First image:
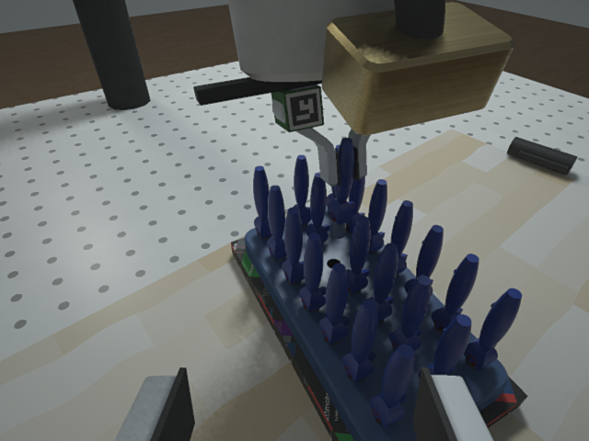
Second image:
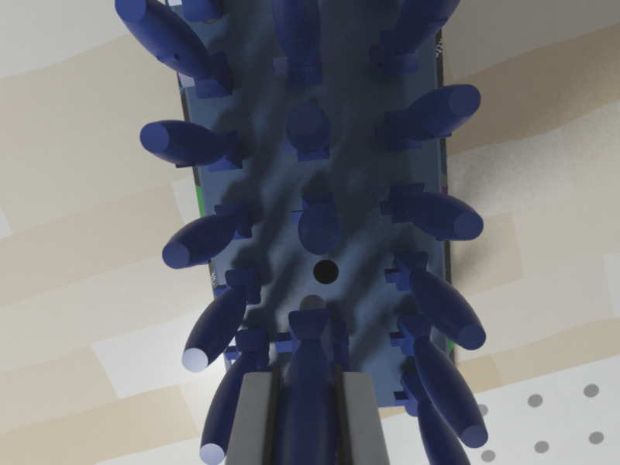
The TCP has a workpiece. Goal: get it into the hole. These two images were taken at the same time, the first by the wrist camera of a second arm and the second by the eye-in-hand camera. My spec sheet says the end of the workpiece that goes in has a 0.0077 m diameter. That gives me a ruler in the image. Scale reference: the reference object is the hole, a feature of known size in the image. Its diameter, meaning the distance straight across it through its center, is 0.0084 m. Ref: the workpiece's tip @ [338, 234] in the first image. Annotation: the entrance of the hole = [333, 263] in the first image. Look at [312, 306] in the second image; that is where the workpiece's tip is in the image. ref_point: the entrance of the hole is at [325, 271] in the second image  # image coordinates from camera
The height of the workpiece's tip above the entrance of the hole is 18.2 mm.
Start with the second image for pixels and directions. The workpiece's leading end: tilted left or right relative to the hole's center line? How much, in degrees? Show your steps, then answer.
Leading end at [312, 306]
50 mm back along its center line: [305, 440]
If it were straight, that would be at [305, 440]
The difference has a component of 0.0 px right
At about 6.85 px/mm, that's 0.0 / 6.85 = 0.0 mm
Its tail end leans asin(0.0 / 50) = 0° that way
Answer: 0°
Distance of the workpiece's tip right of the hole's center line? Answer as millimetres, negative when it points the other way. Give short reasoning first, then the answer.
Leading end at [312, 306], hole at [325, 271]
Gap along the axis ≈ 18.2 mm
Pushed straight in, it lands at [314, 285]
Its miss has a component of 11.9 px left
Scale that way ≈ 2.95 px/mm
Offset = 11.9 / 2.95 = 4.0 mm
Answer: -4.0
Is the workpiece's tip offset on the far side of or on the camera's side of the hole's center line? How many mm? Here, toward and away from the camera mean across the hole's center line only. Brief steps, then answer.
The second image: leading end at [312, 306], hole at [325, 271]
The first image: leading end at [338, 234], hole at [333, 263]
Let g be the gap along the axis, d the offset away from the second image's camera, and s the offset to the right in the second image
s ≈ -4.0 mm
In the second image it looks 9.8 mm out along the axis: 0.29 g + 0.96 d + 0.06 s = 9.8
In the first image it looks 17.1 mm out along the axis: 0.69 g + 0.64 d - 0.35 s = 17.1
Solving: g = 18.1 mm, d = 5.0 mm
Answer: 5.0 mm to the far side
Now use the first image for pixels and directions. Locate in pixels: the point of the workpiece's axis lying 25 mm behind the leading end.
[341, 200]
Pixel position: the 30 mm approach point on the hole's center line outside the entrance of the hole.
[337, 226]
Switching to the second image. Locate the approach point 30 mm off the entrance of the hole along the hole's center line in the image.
[327, 306]
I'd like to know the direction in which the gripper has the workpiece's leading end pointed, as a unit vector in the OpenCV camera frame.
[0.04, -0.18, 0.98]
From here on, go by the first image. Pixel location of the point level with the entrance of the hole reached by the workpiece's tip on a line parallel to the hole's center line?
[336, 256]
